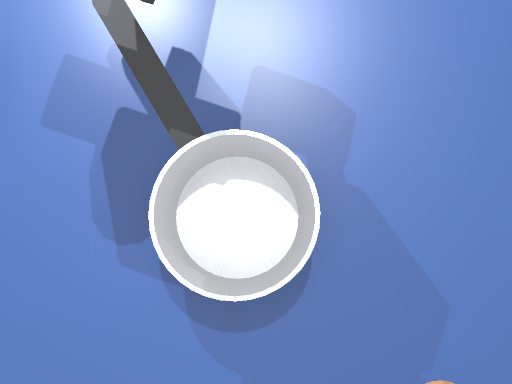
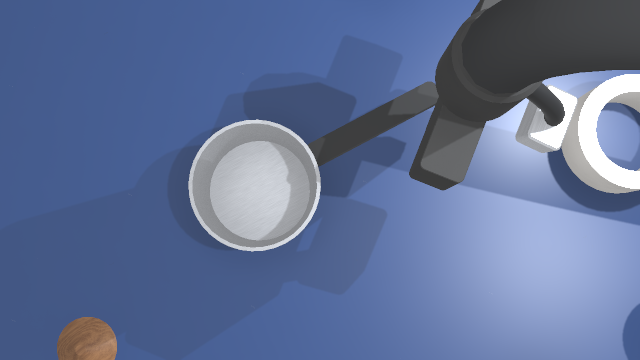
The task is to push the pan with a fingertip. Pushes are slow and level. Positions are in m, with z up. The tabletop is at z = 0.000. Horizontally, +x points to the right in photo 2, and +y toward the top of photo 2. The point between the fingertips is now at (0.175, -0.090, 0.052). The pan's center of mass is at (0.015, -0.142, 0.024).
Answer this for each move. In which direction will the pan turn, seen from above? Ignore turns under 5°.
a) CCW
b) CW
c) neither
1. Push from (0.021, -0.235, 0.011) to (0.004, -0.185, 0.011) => b
